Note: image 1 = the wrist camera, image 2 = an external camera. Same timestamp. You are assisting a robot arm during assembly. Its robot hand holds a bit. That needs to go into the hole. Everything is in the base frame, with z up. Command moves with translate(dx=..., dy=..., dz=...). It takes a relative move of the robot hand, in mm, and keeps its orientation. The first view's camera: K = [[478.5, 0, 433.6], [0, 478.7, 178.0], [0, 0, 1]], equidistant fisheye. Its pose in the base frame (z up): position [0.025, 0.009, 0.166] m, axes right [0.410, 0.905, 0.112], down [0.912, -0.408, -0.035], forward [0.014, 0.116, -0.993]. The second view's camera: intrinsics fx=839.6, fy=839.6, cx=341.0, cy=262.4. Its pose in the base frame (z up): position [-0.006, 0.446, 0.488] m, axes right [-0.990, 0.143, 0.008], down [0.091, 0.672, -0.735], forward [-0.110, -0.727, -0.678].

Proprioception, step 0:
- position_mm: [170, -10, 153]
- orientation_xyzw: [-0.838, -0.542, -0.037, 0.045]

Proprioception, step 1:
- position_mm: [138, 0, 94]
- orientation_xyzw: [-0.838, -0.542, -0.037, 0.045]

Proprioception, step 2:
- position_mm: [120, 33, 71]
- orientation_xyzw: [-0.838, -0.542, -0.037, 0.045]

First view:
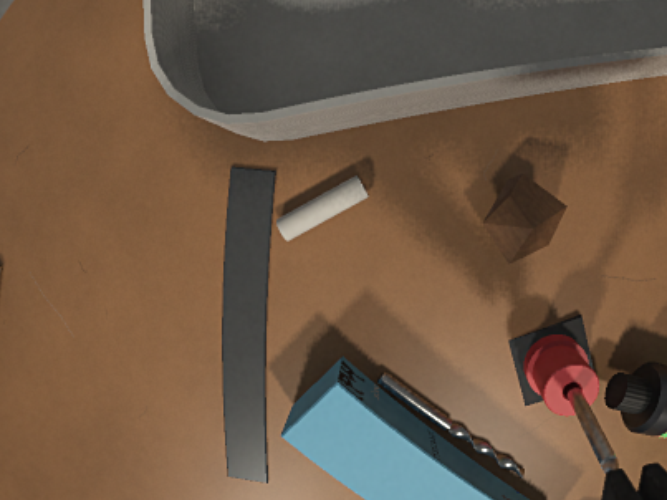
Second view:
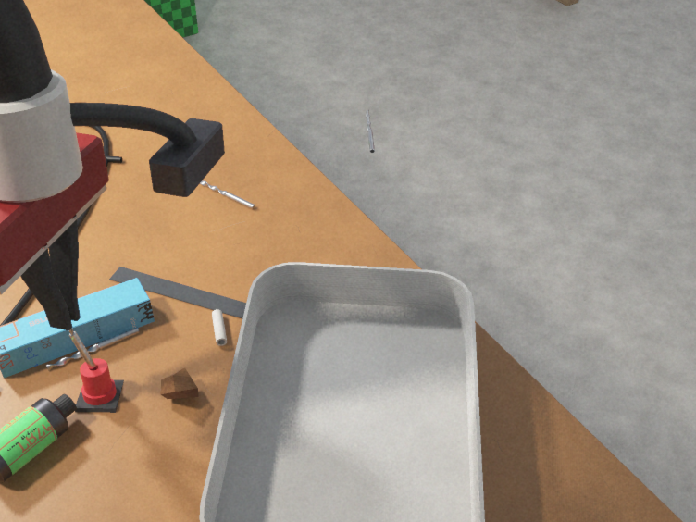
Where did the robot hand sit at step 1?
[138, 0, 94]
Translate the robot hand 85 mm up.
translate(dx=0, dy=0, dz=85)
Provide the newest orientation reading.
[-0.838, -0.542, -0.037, 0.045]
